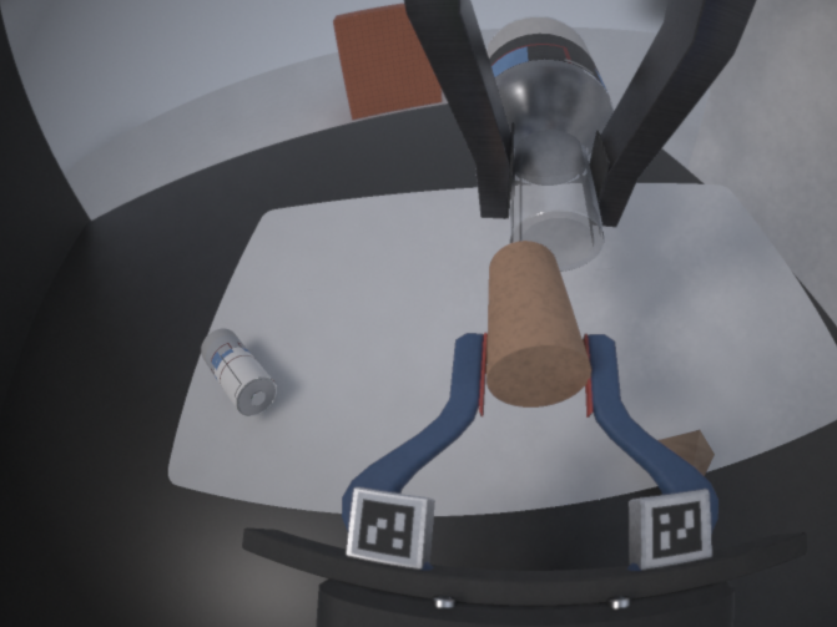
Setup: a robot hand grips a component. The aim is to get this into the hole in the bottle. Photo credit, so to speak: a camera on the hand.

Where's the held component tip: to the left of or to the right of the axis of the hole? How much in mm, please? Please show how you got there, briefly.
Tip at [523, 269], hole at [557, 244]
Gap along the axis ≈ 7.2 mm
Pushed straight in, it lands at [523, 252]
Its miss has a component of 34.4 px to the left
Scale that way ≈ 3.05 px/mm
Offset = 34.4 / 3.05 = 11.3 mm
Answer: Left, 11.3 mm

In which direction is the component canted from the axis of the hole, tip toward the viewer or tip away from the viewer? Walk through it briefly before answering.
If it were straight, the component would be seen about 53° from end-on
It's seen about 38° from end-on
Its back end leans 53 - 38 = 15° toward the viewer, so its tip points away from the viewer
Answer: Away

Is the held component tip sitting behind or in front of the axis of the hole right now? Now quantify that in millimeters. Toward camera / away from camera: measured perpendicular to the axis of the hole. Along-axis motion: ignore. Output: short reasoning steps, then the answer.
Tip at [523, 269], hole at [557, 244]
Gap along the axis ≈ 7.2 mm
Pushed straight in, it lands at [523, 252]
Its miss has a component of 6.7 px away from the viewer
Scale that way ≈ 1.96 px/mm
Offset = 6.7 / 1.96 = 3.4 mm
Answer: Behind, 3.4 mm

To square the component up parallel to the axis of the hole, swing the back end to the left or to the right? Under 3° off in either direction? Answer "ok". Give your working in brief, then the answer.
Tip at [523, 269]
30 mm back along its center line: [533, 339]
If it were straight, that would be at [522, 356]
The difference has a component of 12.0 px to the right
At about 3.7 px/mm, that's 12.0 / 3.7 = 3.2 mm
Its back end leans asin(3.2 / 30) = 6° that way, so its tip points to the left
Answer: Left

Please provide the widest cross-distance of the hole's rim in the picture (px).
75 px

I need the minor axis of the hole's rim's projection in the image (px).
49 px

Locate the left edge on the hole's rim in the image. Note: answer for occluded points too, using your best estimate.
[519, 245]

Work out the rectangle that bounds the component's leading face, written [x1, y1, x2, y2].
[488, 240, 557, 295]

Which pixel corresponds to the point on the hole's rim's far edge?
[556, 266]

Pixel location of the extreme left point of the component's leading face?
[489, 273]

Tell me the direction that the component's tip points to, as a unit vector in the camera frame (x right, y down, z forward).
[-0.02, -0.62, 0.78]

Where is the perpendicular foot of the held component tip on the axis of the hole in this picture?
[558, 261]
